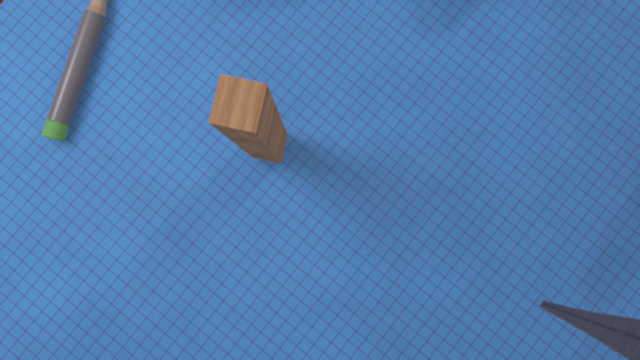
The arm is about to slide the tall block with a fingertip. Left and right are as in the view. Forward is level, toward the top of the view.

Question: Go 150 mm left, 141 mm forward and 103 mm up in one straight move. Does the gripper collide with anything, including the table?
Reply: No
